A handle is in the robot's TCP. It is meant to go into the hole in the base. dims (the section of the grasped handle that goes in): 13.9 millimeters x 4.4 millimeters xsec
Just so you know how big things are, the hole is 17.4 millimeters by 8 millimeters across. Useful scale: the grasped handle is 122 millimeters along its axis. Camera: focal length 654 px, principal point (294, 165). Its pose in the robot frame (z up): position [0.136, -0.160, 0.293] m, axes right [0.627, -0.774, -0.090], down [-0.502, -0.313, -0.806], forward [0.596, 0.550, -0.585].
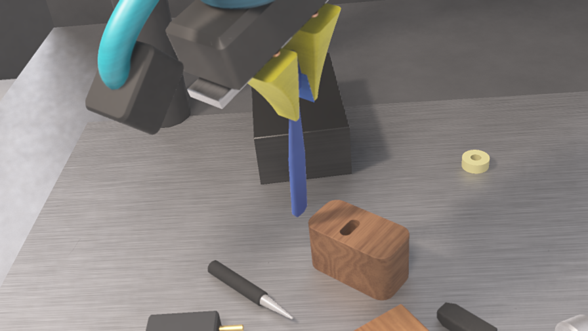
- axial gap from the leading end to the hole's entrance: 8.2 mm
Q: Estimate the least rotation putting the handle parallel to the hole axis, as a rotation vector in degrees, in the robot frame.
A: [-3, 0, 0]
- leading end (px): (299, 213)
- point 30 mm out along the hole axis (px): (347, 192)
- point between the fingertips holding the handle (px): (298, 106)
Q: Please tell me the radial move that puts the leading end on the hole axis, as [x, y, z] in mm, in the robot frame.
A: [14.2, -30.5, 0.0]
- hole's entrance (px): (349, 227)
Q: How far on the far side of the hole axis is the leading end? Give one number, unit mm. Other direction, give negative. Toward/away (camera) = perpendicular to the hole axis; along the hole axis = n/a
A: +8.6
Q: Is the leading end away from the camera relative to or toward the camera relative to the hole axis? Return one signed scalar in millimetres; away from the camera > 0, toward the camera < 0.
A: +8.6
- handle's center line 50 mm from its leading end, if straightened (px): (293, 152)
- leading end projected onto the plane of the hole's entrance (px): (300, 222)
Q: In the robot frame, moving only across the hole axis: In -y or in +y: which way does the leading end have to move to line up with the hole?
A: -y
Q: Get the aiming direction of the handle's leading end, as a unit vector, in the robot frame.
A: [0.00, 0.05, -1.00]
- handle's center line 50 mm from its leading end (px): (296, 153)
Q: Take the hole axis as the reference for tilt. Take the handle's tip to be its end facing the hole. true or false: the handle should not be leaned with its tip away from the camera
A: true
